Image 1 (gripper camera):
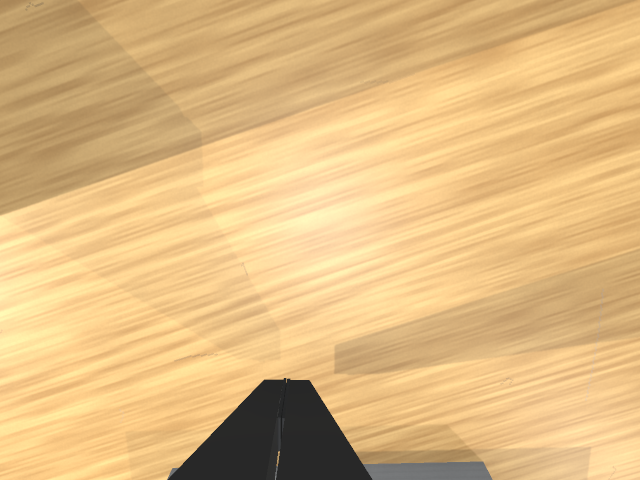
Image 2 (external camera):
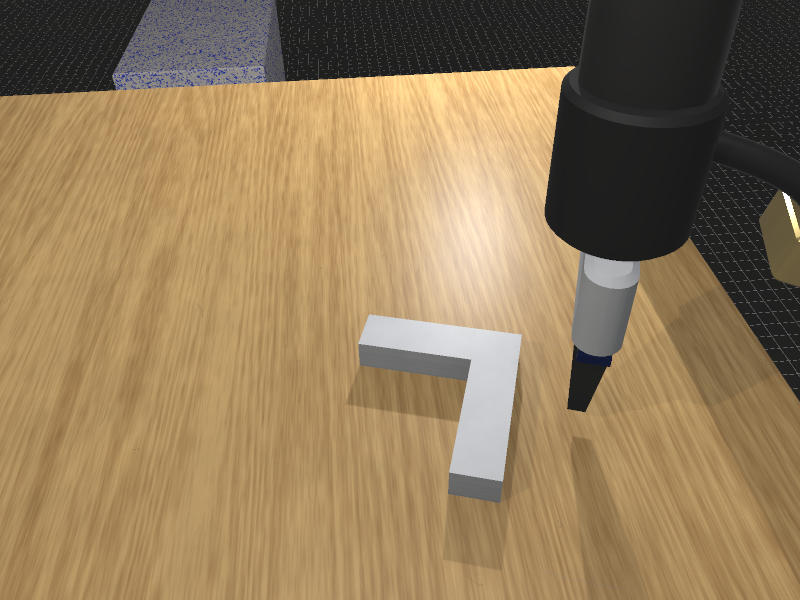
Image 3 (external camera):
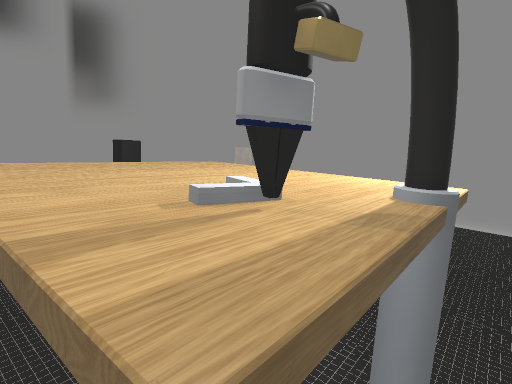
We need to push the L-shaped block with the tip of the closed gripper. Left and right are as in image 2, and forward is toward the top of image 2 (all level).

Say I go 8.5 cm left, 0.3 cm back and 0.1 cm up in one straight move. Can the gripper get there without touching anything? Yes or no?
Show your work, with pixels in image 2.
Path of the gripper's tip: [576, 402] to [440, 407]
Height above the table: 1.3 cm to 1.3 cm
After 3.4 cm, a finger hits the L-shaped block at [511, 406].
Answer: No
